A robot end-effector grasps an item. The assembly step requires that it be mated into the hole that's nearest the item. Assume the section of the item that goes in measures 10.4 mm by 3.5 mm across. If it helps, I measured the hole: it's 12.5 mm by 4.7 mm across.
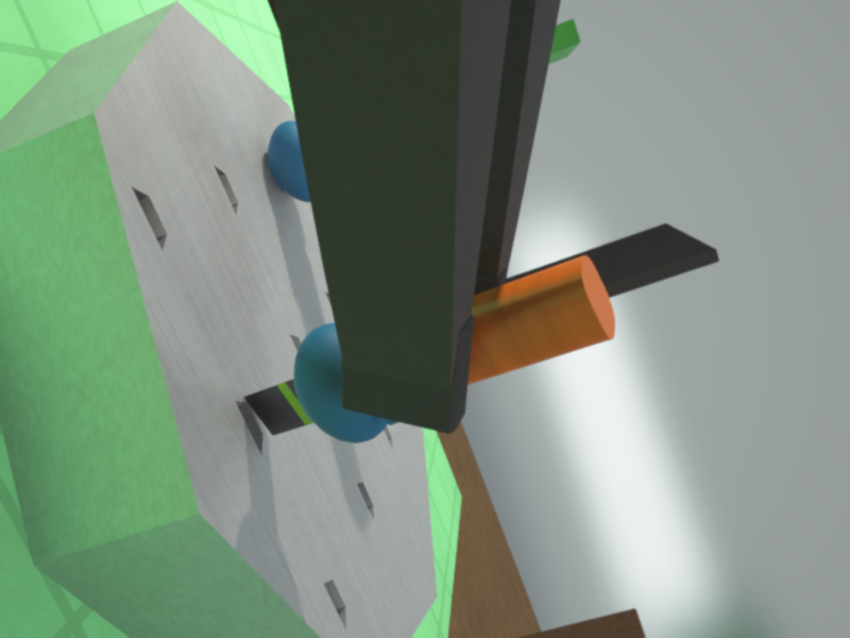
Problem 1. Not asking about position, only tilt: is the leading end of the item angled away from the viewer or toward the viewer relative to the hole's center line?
away
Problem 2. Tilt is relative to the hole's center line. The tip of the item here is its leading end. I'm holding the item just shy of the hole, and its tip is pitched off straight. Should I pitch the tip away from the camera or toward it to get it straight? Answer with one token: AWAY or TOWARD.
TOWARD
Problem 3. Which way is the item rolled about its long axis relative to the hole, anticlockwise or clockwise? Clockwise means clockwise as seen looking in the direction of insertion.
anticlockwise
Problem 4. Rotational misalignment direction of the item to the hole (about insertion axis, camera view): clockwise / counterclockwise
counterclockwise
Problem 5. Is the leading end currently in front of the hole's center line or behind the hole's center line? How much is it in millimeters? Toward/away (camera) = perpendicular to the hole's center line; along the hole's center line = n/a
behind, 3.1 mm
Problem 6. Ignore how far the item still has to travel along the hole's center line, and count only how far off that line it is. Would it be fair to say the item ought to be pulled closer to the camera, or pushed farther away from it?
pulled
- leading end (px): [261, 411]
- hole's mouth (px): [252, 423]
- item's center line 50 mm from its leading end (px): [476, 338]
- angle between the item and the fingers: 59°
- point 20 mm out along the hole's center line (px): [344, 393]
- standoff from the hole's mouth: 1.2 mm
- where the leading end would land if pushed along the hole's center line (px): [256, 413]
